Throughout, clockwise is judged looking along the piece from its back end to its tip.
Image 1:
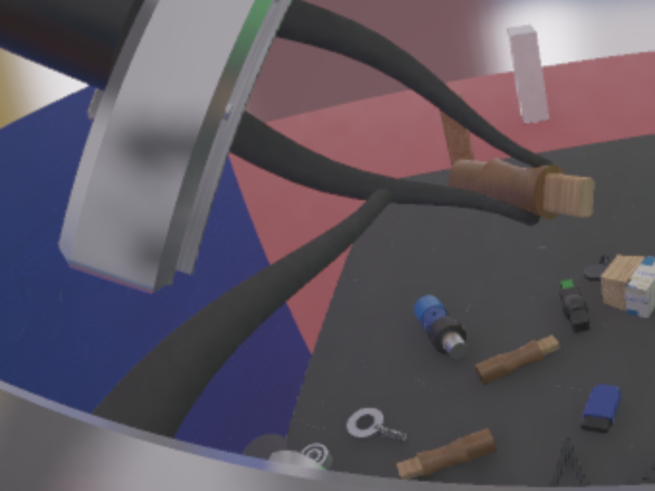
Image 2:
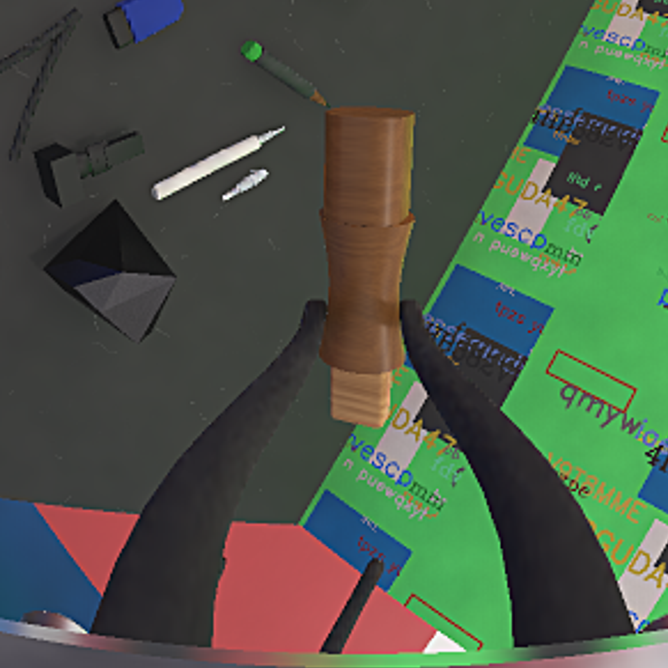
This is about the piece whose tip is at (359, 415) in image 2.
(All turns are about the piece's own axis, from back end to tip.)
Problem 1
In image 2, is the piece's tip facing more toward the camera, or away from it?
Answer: Away

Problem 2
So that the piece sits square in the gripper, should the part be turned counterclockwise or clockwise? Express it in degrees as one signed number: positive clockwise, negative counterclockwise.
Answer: -20
